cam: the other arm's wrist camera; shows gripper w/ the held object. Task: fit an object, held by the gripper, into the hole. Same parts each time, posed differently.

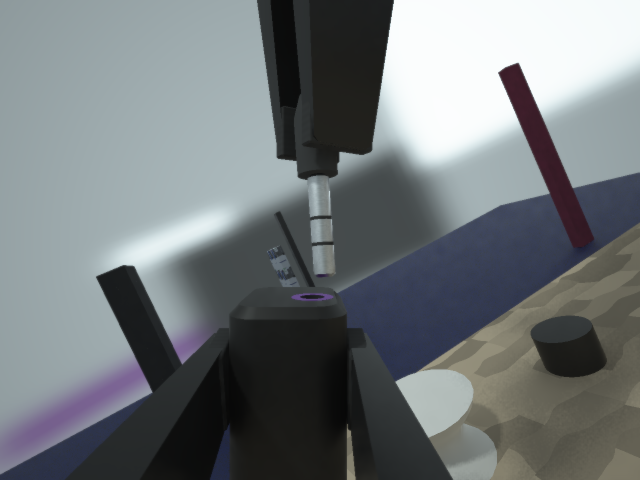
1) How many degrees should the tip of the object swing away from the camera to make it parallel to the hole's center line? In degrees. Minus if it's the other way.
+5

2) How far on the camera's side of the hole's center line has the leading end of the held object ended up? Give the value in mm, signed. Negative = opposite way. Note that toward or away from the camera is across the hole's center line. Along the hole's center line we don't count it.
-3
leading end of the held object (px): (325, 276)
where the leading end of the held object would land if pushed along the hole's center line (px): (325, 295)

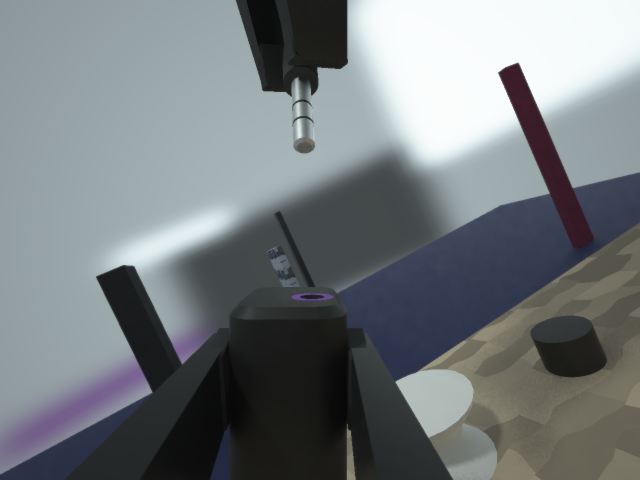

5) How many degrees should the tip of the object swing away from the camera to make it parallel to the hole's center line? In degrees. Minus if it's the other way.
+32

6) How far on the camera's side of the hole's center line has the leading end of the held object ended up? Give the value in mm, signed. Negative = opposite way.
-4
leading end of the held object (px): (304, 147)
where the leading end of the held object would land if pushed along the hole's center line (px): (304, 294)

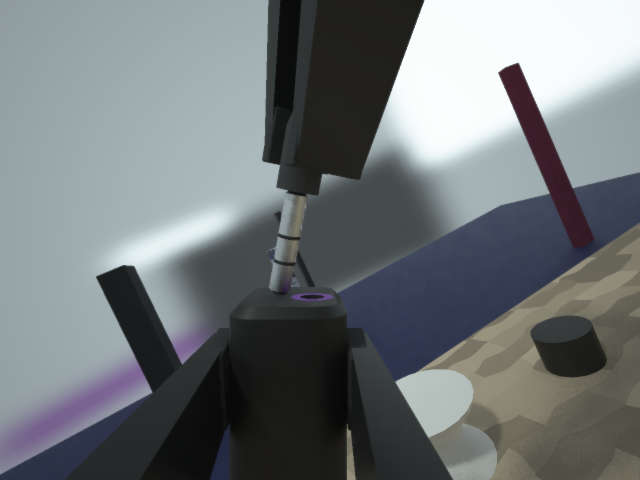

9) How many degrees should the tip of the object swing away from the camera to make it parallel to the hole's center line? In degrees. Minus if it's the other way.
-10

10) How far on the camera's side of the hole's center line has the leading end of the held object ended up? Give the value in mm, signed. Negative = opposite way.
-6
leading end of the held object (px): (279, 291)
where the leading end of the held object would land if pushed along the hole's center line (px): (279, 294)

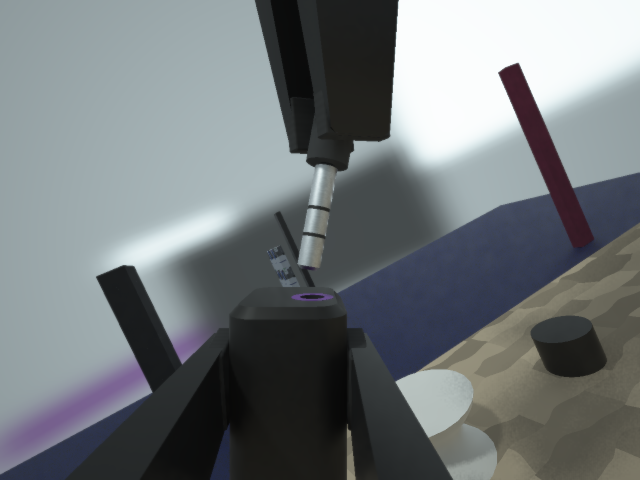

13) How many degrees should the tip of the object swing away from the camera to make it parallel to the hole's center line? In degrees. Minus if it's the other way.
+4

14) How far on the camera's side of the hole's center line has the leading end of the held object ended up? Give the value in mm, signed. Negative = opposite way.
+2
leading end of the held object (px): (308, 269)
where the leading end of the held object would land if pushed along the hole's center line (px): (308, 297)

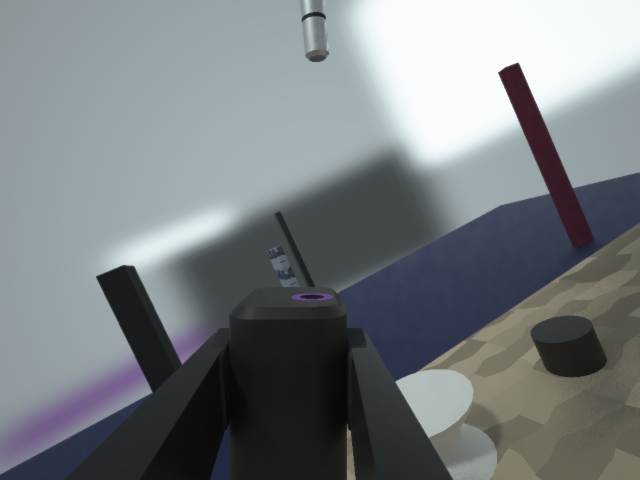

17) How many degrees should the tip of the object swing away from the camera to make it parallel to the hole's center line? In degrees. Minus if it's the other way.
-5

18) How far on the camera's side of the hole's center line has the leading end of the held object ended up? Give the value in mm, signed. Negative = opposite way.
+5
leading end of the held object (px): (317, 58)
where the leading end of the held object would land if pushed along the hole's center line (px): (318, 300)

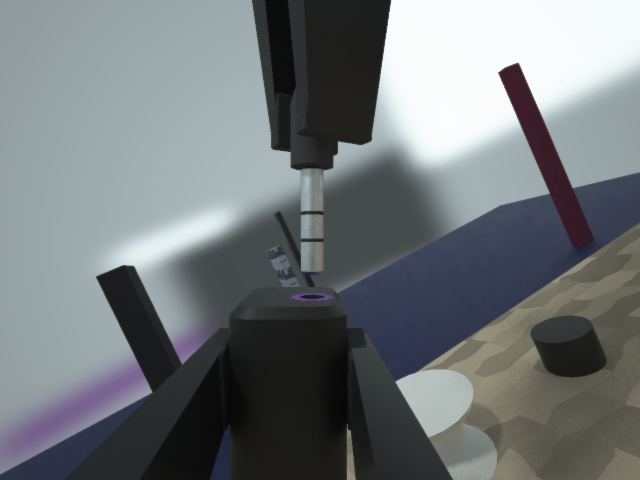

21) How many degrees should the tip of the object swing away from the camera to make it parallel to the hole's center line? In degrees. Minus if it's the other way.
0

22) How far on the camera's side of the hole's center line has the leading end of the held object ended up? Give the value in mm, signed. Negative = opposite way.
0
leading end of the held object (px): (312, 274)
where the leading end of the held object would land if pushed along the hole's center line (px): (312, 296)

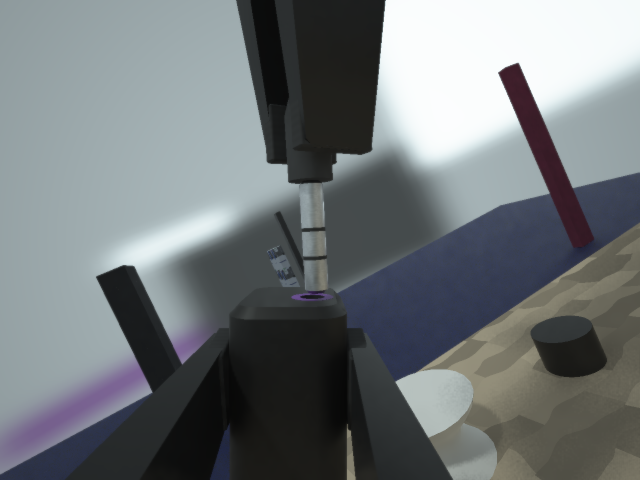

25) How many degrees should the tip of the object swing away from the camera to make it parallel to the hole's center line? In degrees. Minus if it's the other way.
-2

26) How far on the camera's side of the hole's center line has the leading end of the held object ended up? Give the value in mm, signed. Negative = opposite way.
+4
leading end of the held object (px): (317, 292)
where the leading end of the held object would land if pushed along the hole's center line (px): (317, 299)

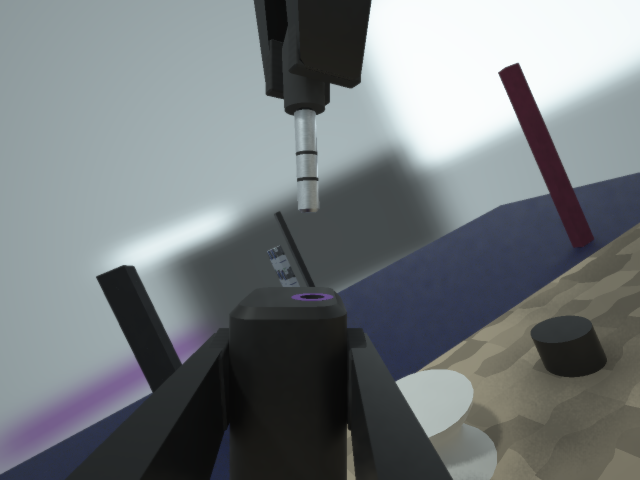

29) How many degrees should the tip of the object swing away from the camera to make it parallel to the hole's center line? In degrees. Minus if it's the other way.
-1

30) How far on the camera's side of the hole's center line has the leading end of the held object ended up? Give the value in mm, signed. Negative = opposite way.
-5
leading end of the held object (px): (308, 212)
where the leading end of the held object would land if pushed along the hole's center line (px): (309, 293)
